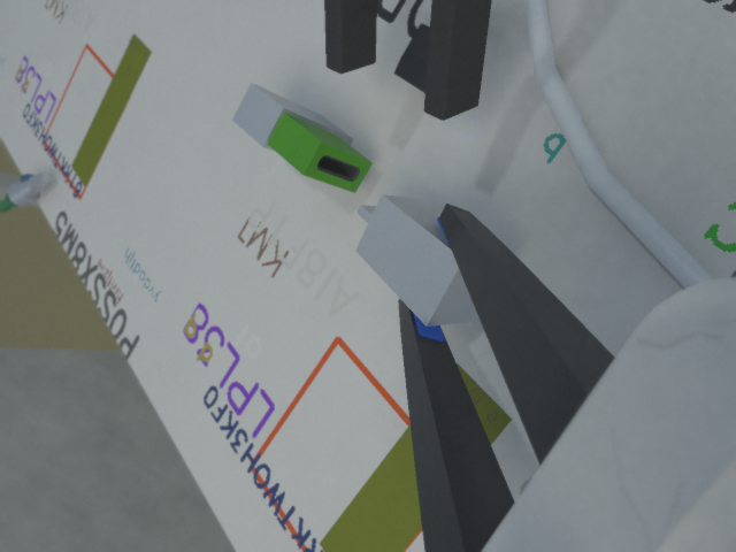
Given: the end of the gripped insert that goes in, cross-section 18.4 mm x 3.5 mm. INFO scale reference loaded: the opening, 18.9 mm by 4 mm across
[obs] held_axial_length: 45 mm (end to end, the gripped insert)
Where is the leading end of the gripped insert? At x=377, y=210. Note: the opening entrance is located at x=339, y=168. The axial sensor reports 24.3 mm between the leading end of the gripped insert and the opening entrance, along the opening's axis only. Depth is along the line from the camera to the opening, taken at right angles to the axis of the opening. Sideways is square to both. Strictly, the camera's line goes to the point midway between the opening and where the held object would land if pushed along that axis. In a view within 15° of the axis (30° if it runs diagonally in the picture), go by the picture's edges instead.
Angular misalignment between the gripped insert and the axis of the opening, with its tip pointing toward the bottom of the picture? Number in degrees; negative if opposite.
-1

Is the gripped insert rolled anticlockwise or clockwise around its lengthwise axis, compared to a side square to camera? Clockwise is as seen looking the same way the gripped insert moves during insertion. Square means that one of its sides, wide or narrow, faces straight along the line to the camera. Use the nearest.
anticlockwise

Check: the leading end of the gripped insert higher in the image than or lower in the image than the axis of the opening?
lower

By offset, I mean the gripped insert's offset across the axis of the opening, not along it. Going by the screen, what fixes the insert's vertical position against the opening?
Bring it higher

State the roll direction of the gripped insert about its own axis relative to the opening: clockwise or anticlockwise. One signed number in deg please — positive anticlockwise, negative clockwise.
10

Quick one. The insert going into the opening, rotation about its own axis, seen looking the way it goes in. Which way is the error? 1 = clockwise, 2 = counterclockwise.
2

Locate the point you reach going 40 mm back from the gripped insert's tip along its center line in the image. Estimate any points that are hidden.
x=460, y=282

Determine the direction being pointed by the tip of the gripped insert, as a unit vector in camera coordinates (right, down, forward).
[-0.59, -0.57, 0.57]

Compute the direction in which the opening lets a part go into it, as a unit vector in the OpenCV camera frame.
[-0.61, -0.56, 0.56]

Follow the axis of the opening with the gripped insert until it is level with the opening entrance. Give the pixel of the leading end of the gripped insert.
x=334, y=175
